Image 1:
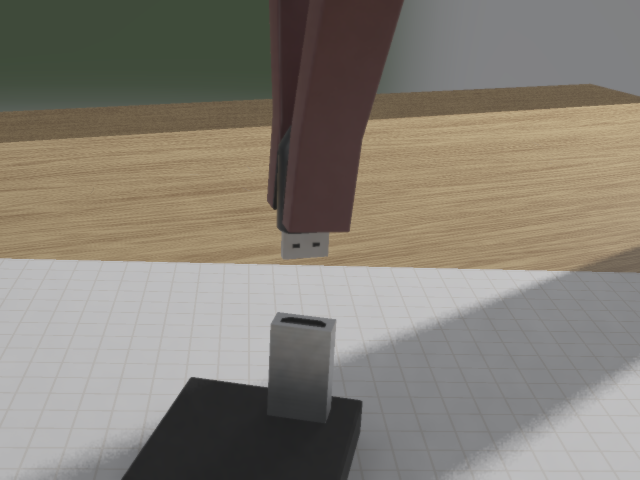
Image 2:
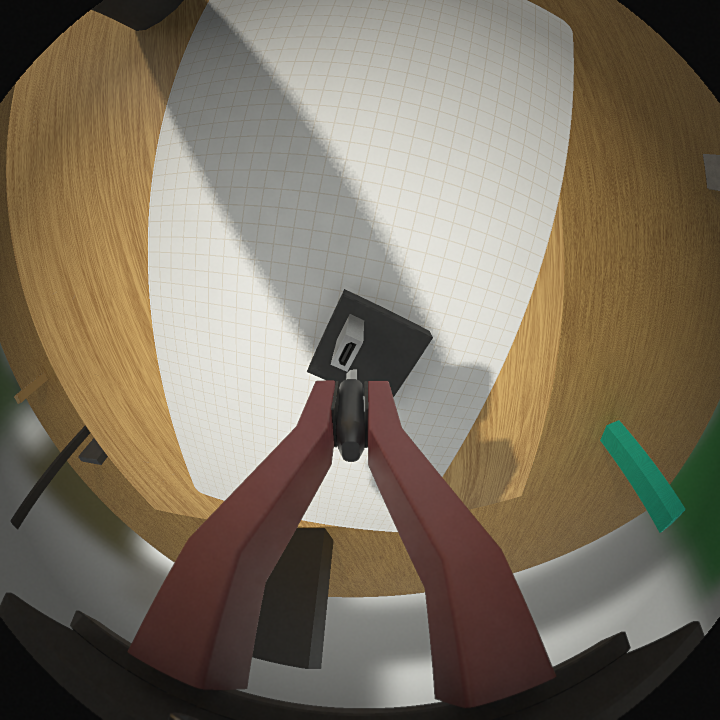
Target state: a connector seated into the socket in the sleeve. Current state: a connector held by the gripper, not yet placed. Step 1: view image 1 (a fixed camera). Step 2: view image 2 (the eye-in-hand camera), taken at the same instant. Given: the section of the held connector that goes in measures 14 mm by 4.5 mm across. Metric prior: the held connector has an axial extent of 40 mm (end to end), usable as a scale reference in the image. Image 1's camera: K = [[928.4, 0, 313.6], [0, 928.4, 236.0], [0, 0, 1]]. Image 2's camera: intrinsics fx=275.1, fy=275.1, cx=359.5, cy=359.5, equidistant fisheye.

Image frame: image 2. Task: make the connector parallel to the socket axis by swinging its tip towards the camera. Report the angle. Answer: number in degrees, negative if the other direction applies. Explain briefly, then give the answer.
Tip at (351, 382)
30 mm back along its center line: (351, 430)
If it were straight, that would be at (347, 428)
The difference has a component of 0.9 px further from the camera
At about 2.05 px/mm, that's 0.9 / 2.05 = 0.4 mm
Its rear end leans asin(0.4 / 30) = 1° that way, so its tip points nearer to the camera
=> -1

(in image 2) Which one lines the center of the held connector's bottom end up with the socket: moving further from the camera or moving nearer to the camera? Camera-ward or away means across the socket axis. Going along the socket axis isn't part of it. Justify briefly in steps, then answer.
Image 2: tip at (351, 382), socket at (346, 353)
Image 1: tip at (303, 255), socket at (303, 321)
Let g be the gap along the axis, d the offset away from image 2's camera, and s the offset to the right in image 2
s ≈ 4.5 mm
In image 2 it looks 12.3 mm out along the axis: 0.46 g + 0.89 d - 0.03 s = 12.3
In image 1 it looks 19.9 mm out along the axis: 0.91 g - 0.06 d - 0.41 s = 19.9
Solving: g = 24.0 mm, d = 1.6 mm
=> nearer

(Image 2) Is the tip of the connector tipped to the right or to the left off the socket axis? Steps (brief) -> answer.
Tip at (351, 382)
30 mm back along its center line: (351, 430)
If it were straight, that would be at (347, 428)
The difference has a component of 4.1 px to the right
At about 2.83 px/mm, that's 4.1 / 2.83 = 1.4 mm
Its rear end leans asin(1.4 / 30) = 3° that way, so its tip points to the left
=> left

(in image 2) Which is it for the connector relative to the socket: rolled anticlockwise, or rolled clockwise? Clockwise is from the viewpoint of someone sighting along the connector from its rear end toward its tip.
anticlockwise
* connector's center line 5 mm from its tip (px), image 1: (304, 240)
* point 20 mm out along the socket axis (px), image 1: (306, 262)
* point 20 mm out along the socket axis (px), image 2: (343, 373)
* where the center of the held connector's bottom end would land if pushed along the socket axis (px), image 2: (354, 357)
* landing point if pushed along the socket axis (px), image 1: (300, 327)

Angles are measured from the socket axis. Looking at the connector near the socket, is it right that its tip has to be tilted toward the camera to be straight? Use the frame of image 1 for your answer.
Yes

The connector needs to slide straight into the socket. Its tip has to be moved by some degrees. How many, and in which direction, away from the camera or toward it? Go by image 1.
3 degrees, toward the camera.
